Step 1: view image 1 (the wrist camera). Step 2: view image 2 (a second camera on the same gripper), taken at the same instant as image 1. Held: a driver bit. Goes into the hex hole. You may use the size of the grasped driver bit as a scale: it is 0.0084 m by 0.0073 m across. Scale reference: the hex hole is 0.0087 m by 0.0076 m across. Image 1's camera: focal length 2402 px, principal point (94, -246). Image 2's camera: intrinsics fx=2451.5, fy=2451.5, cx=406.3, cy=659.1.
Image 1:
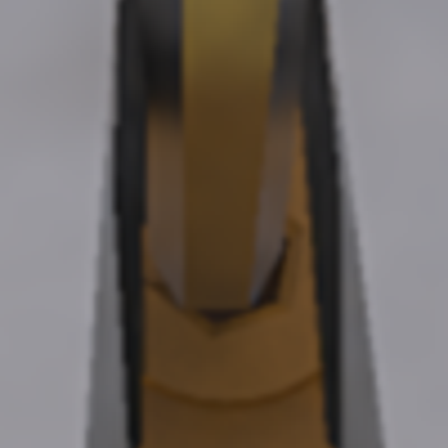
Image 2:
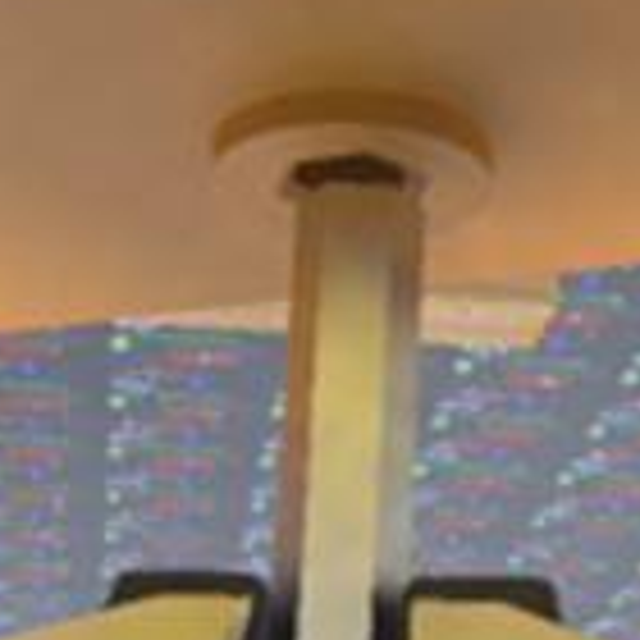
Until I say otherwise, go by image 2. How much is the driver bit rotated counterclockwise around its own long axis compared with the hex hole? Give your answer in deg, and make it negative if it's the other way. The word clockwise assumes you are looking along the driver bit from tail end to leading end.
-19

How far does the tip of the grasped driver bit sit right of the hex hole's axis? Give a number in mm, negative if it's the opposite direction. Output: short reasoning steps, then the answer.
Leading end at (361, 202), hex hole at (351, 187)
Gap along the axis ≈ 1.2 mm
Pushed straight in, it lands at (362, 185)
Its miss has a component of 10.6 px right
Scale that way ≈ 15.42 px/mm
Offset = 10.6 / 15.42 = 0.7 mm
Answer: 0.7

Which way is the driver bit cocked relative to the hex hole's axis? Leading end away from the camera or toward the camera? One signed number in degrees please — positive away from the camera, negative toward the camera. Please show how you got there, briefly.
If it were straight, the driver bit would be seen about 66° from end-on
It's seen about 65° from end-on
Its tail end leans 66 - 65 = 1° toward the camera, so its leading end points away from the camera
Answer: 1
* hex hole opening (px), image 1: (225, 255)
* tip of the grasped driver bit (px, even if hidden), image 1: (214, 253)
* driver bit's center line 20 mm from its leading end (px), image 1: (219, 148)
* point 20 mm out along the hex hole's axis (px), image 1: (221, 143)
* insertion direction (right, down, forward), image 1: [0.06, 0.50, 0.87]
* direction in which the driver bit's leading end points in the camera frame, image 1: [0.03, 0.48, 0.88]
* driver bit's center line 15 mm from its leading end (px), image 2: (349, 420)
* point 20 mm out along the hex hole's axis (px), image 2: (342, 481)
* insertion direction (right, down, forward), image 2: [0.02, -0.97, 0.23]
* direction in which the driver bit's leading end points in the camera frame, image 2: [0.05, -0.97, 0.26]
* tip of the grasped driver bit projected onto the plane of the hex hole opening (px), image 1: (214, 259)
